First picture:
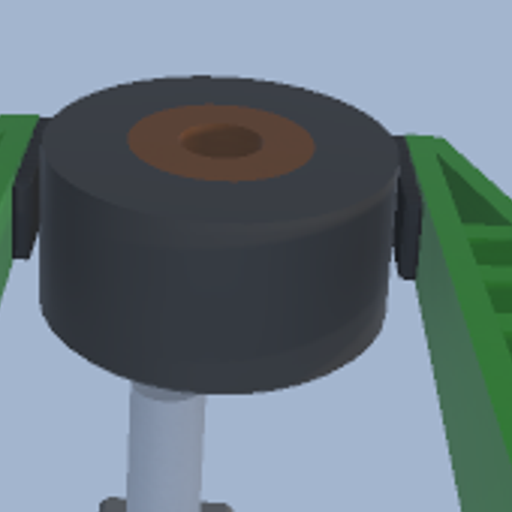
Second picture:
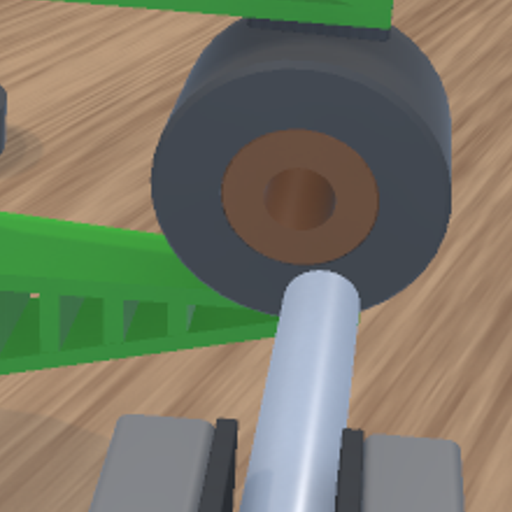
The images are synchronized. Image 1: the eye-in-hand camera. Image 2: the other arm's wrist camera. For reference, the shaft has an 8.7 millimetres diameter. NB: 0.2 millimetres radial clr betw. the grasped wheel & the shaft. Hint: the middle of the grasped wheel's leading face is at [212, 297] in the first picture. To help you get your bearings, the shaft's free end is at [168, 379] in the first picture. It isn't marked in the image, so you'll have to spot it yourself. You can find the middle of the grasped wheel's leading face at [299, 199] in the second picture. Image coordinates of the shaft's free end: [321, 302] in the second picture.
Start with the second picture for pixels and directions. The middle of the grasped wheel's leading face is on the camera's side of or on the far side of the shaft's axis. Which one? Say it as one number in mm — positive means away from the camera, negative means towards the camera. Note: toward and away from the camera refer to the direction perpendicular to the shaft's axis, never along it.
-4

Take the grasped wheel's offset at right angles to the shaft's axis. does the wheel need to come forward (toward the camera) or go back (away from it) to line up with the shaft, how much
back, 4 mm

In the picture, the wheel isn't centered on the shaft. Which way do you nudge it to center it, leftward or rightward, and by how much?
Rightward, 5 mm

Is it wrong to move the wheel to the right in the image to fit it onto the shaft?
No
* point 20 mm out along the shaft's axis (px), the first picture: [176, 219]
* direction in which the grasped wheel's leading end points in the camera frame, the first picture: [-0.05, 0.97, 0.24]
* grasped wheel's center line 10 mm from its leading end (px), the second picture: [308, 157]
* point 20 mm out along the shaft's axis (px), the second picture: [337, 203]
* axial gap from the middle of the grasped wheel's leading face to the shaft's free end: 13 mm
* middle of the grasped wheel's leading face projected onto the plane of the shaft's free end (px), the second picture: [285, 264]
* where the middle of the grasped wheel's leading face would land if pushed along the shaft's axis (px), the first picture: [207, 404]

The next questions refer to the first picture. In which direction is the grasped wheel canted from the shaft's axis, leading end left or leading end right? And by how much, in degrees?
0.0°
